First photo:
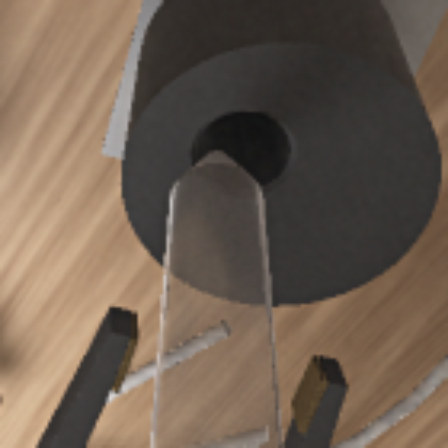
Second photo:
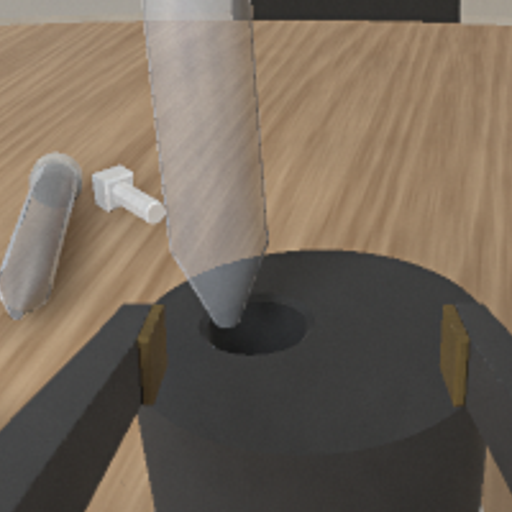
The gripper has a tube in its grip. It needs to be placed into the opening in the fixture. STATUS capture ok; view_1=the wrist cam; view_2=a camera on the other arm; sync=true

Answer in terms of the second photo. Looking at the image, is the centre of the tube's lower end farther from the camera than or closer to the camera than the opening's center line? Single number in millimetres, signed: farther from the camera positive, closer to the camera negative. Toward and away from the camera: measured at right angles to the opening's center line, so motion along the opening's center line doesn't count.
-1.6

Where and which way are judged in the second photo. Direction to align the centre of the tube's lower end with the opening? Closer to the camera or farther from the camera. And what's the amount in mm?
Farther, 1.6 mm

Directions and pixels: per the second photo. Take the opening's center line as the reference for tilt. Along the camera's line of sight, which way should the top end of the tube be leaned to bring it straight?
Toward the camera
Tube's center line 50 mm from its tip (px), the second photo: (202, 63)
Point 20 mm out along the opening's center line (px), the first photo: (246, 211)
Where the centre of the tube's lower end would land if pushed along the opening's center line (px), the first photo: (216, 155)
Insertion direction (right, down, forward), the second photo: [0.04, 0.89, 0.45]
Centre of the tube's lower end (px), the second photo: (227, 321)
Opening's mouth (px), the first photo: (244, 154)
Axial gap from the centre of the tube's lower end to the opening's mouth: 1.7 mm
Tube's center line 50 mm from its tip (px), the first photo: (216, 318)
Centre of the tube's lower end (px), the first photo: (216, 160)
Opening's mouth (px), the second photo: (256, 322)
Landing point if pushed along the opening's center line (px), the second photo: (228, 329)

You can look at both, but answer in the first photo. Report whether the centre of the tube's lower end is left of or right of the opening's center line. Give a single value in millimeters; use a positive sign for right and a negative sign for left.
-5.8

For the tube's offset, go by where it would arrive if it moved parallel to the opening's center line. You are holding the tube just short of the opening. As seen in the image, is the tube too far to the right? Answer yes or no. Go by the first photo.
No
